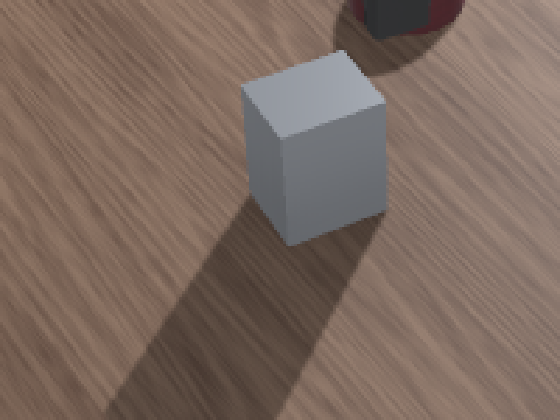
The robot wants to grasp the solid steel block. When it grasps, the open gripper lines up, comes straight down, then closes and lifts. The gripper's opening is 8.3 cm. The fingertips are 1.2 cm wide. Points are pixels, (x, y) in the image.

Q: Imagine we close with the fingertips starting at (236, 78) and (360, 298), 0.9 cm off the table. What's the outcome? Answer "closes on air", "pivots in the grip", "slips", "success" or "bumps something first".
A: success
